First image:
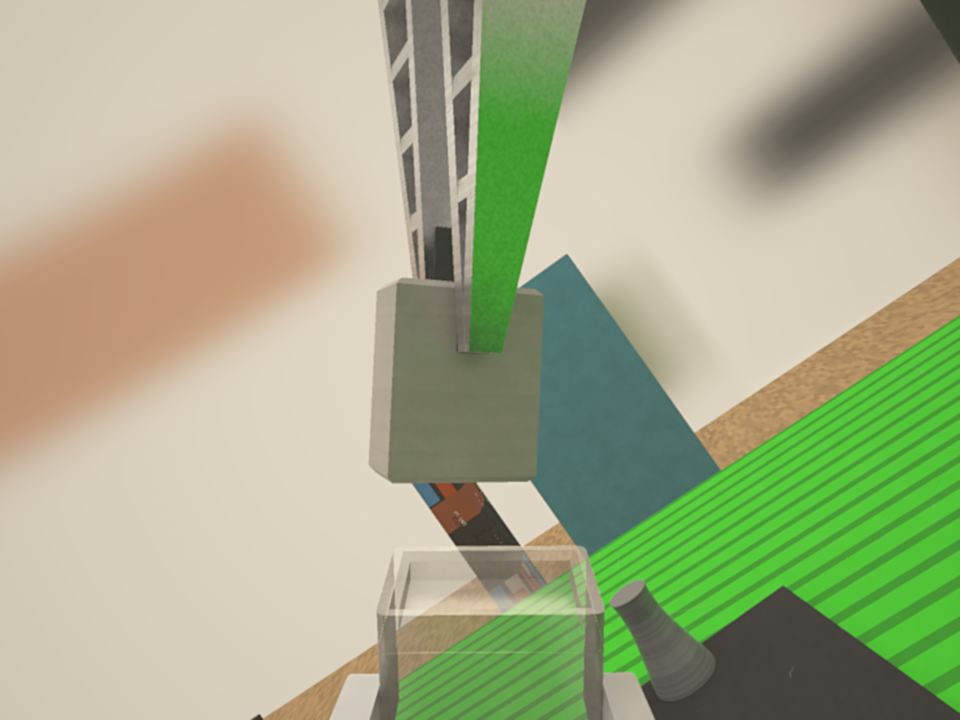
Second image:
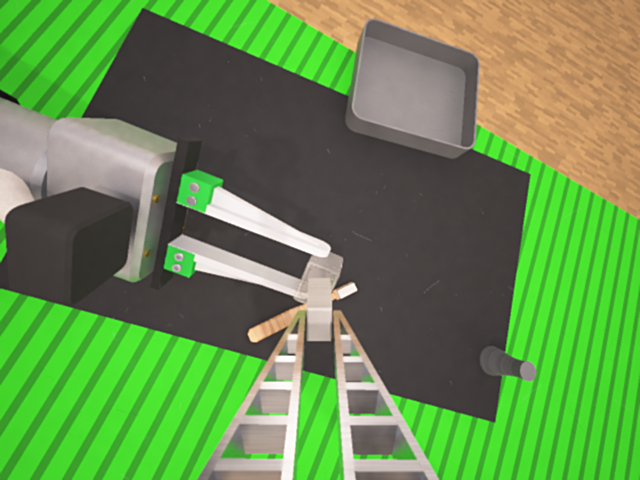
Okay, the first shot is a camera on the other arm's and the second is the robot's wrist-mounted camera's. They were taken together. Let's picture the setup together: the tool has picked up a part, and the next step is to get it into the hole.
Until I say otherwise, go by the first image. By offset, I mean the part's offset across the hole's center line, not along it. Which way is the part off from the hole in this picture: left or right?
left
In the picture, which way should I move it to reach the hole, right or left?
right
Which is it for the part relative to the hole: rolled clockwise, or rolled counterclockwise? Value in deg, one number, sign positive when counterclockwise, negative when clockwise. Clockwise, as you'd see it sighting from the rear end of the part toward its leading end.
21
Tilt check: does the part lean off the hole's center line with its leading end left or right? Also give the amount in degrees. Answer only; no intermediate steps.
left, 3 deg
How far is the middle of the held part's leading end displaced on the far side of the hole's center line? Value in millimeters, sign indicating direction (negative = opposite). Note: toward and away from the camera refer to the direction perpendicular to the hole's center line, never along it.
2.7
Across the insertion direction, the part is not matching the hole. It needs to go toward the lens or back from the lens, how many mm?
Toward the lens, 2.7 mm.
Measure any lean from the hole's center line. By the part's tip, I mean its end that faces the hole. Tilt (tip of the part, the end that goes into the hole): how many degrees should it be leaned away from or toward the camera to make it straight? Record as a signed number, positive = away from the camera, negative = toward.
11°
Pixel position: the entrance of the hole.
x=490, y=577
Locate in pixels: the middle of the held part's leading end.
x=450, y=477
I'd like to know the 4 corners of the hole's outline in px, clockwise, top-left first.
x=410, y=554, x=569, y=553, x=582, y=603, x=398, y=604
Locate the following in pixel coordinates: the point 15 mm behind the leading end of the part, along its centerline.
x=455, y=363
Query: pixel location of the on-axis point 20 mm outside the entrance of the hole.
x=488, y=430
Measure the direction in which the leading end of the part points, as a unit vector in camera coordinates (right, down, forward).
[-0.04, 1.00, -0.02]
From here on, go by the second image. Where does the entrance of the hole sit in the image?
x=315, y=286
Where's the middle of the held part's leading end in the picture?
x=319, y=292
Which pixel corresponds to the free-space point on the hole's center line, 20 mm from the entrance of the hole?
x=309, y=305
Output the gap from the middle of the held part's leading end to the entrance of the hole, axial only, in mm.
12.9 mm
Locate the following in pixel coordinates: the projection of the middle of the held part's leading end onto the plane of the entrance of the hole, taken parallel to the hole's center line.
x=323, y=281
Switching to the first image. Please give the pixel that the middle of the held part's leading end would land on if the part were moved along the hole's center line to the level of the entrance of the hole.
x=452, y=568
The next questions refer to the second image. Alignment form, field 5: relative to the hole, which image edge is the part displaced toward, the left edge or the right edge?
Right edge
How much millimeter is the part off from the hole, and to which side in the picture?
2.9 mm to the right
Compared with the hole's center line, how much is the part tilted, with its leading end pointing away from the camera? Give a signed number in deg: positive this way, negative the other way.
-4
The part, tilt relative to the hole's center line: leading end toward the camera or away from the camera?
toward
